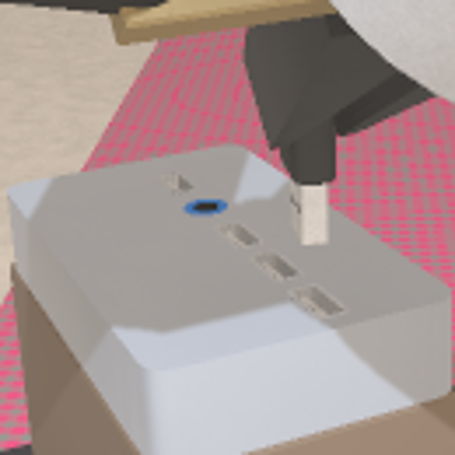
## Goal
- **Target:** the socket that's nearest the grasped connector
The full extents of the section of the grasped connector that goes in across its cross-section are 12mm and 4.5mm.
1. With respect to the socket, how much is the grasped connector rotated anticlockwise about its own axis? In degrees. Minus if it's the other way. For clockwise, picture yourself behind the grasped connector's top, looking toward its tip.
-16

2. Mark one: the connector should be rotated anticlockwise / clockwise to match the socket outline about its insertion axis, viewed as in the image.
anticlockwise

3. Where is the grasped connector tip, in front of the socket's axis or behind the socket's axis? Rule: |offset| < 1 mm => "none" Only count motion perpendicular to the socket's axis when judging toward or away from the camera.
In front

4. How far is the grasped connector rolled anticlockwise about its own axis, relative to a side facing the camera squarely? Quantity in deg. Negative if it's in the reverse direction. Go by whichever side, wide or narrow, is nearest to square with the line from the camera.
10

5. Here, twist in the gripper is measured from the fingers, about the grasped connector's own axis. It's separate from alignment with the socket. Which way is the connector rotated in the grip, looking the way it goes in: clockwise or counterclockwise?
clockwise
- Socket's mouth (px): [317, 301]
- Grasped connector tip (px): [309, 234]
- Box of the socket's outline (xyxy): [291, 286, 345, 317]
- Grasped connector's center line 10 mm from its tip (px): [308, 181]
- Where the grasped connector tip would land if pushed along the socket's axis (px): [312, 307]
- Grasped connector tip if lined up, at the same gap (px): [315, 228]
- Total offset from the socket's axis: 2.9 mm
